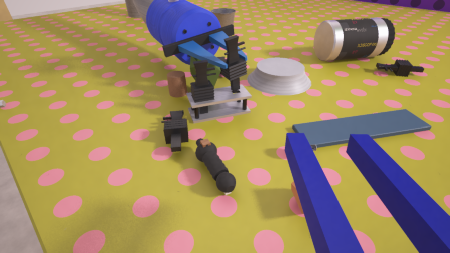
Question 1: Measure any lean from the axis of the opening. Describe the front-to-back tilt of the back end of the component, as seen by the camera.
Leaning toward the camera

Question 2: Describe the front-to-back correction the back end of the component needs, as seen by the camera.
Leaning away from the camera

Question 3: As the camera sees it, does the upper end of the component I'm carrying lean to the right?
No

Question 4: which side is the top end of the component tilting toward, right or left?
left
